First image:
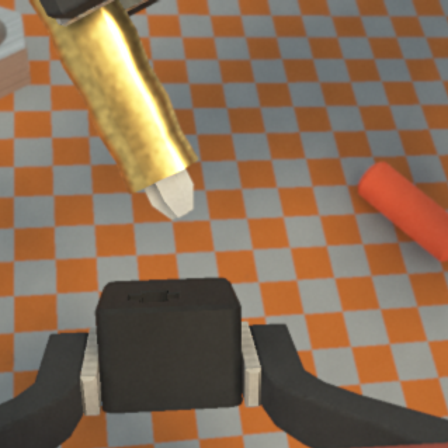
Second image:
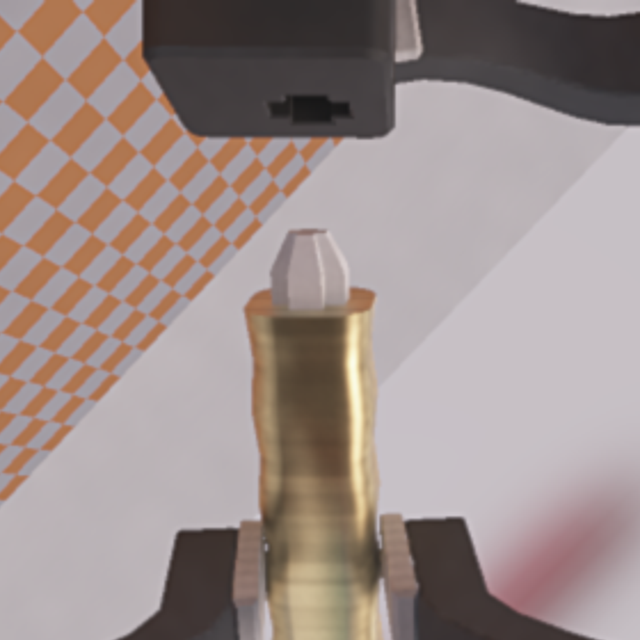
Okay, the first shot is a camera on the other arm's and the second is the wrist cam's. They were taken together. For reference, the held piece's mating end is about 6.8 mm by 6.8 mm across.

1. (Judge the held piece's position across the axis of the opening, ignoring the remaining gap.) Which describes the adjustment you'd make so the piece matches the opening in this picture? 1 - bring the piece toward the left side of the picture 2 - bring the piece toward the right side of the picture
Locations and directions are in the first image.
1

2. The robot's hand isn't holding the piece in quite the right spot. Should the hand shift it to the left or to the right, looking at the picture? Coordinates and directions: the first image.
It should shift it to the left.

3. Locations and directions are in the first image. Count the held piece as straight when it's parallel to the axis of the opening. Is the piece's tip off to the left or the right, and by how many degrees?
The right, 25°

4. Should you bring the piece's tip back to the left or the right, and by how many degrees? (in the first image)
The left, 25°

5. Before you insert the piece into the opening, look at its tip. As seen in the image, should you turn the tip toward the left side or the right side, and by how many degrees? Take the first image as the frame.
The left side, 25 degrees
